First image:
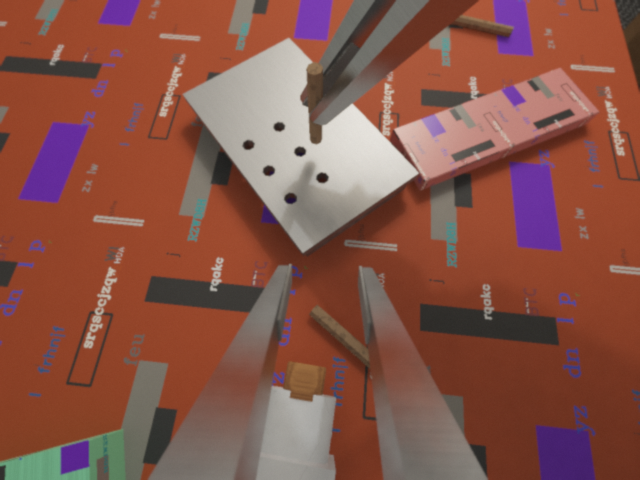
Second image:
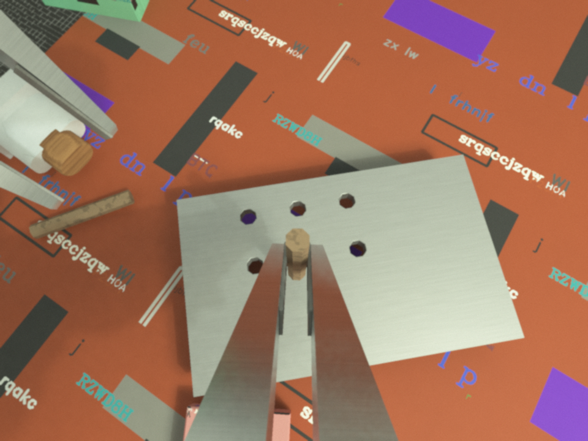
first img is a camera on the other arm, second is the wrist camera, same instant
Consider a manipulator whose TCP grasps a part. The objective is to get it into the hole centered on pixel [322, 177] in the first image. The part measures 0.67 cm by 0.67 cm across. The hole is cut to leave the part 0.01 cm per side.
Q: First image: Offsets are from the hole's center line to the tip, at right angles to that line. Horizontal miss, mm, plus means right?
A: -4 mm

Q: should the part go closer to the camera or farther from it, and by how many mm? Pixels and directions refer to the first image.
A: closer to the camera, 18 mm
